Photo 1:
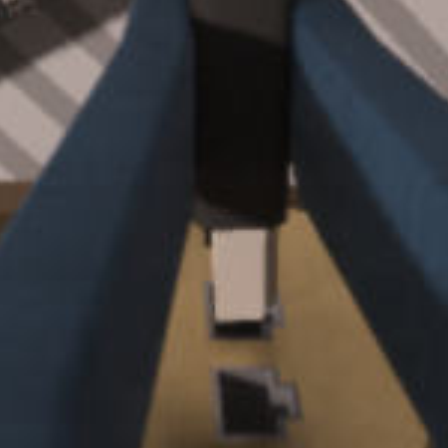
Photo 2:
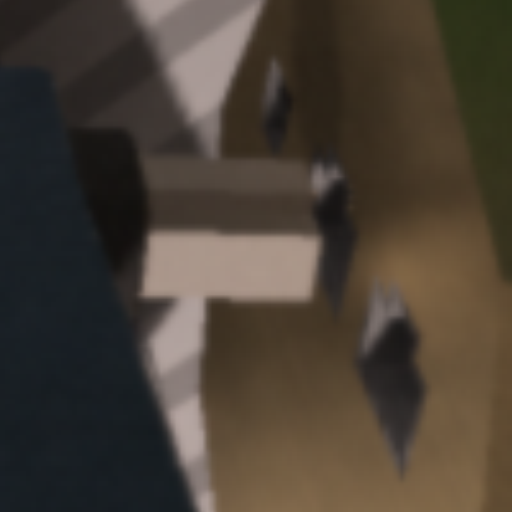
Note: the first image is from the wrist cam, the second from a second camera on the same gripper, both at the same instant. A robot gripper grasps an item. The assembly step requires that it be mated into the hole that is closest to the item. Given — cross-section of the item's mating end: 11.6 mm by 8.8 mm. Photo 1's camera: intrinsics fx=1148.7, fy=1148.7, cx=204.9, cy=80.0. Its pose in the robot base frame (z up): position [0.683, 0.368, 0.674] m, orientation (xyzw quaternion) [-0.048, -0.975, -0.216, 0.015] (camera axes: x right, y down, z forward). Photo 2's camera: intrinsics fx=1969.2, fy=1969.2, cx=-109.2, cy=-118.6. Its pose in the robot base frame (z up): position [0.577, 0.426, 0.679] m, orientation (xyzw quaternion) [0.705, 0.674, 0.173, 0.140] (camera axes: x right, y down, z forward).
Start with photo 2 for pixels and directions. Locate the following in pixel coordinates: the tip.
(302, 229)
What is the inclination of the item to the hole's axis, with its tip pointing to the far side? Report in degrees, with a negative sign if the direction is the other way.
-3.1
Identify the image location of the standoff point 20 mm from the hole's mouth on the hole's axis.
(103, 218)
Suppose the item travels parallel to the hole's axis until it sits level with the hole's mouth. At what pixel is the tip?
(326, 230)
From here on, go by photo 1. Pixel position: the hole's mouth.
(236, 310)
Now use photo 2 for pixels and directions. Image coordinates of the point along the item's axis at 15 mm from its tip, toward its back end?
(133, 224)
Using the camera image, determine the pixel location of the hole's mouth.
(326, 230)
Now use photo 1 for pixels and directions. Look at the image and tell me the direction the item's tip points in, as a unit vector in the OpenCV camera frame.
[0.00, 0.92, 0.39]
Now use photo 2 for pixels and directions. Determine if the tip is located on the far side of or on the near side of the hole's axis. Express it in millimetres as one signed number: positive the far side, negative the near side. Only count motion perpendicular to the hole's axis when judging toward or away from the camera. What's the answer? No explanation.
+0.2
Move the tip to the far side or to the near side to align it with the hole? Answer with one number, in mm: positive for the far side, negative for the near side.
-0.2
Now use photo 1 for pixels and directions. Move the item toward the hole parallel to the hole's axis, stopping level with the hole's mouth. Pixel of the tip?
(235, 309)
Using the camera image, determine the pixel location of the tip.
(236, 297)
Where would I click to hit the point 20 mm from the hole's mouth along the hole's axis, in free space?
(245, 189)
